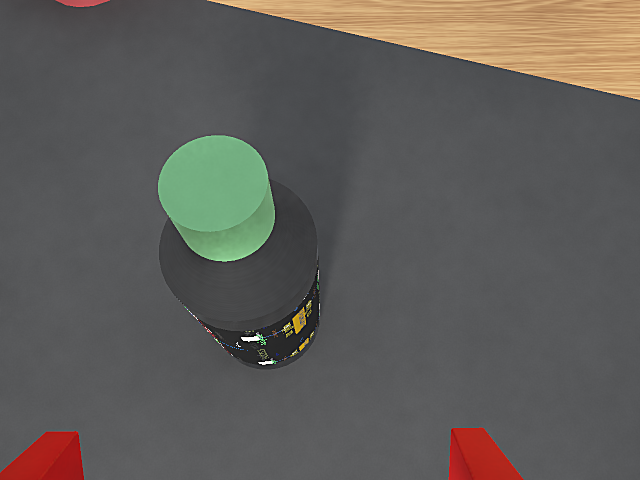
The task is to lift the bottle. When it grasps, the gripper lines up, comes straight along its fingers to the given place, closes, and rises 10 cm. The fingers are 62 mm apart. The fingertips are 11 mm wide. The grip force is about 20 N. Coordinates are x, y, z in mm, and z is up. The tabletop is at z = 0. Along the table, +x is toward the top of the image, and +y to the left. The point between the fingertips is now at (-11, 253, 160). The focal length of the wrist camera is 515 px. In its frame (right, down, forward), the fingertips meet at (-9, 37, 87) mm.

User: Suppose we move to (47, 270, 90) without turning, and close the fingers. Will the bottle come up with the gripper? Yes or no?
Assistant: Yes
